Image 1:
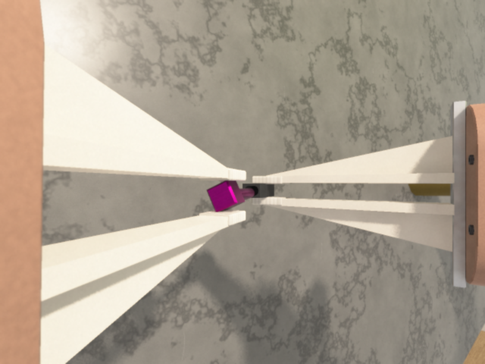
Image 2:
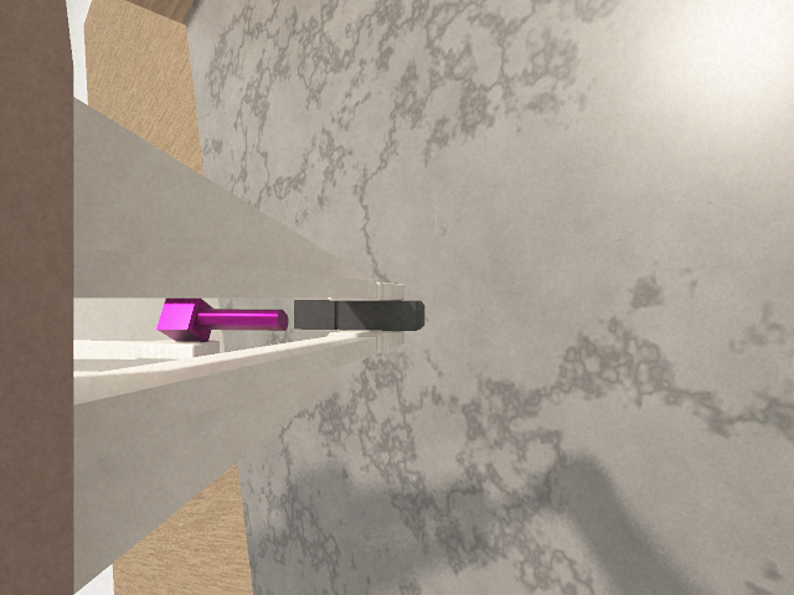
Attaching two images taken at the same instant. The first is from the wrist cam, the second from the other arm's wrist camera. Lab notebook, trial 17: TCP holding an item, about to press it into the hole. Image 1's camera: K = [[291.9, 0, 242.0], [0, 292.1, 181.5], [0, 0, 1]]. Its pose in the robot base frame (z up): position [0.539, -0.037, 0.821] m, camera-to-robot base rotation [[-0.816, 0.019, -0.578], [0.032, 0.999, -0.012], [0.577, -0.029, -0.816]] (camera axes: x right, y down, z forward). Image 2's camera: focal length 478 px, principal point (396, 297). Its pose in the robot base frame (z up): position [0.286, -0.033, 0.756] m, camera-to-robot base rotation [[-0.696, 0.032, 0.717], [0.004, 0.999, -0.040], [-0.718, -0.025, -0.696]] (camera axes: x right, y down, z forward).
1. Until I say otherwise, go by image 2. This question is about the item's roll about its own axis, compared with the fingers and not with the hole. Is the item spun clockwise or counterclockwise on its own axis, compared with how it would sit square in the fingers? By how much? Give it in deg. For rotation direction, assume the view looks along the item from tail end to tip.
25° counterclockwise
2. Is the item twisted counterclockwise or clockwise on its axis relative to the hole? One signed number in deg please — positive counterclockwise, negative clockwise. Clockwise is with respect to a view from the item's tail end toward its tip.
+24
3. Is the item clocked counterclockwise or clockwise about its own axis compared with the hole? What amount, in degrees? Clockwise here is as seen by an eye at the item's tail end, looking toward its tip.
24° counterclockwise
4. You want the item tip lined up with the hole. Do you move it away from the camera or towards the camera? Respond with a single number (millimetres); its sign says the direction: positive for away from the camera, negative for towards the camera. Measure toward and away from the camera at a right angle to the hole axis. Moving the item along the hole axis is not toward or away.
-1
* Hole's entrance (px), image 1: (251, 190)
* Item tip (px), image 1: (247, 194)
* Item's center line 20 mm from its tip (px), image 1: (236, 195)
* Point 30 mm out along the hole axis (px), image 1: (235, 191)
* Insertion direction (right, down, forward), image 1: [0.33, 0.01, 0.94]
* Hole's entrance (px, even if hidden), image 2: (300, 314)
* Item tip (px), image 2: (283, 320)
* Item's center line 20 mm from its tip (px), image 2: (228, 319)
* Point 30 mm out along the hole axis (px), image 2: (218, 313)
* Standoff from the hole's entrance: 6 mm
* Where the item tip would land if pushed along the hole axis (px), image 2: (301, 320)
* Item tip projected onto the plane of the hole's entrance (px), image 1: (250, 193)
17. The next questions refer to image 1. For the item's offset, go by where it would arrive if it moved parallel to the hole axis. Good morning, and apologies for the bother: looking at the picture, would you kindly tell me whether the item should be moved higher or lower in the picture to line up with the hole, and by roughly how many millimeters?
Higher, by 2 mm
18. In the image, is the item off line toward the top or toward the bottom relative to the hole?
Toward the bottom
